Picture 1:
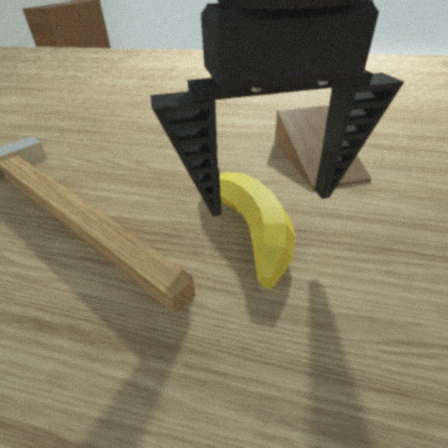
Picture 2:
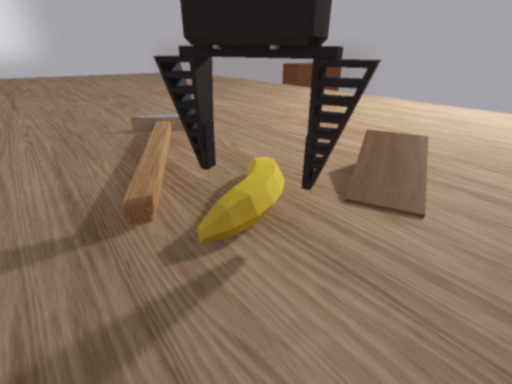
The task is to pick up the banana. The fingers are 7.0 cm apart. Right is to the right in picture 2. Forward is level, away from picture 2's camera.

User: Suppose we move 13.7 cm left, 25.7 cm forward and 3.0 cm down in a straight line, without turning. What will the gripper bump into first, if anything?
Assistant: The banana
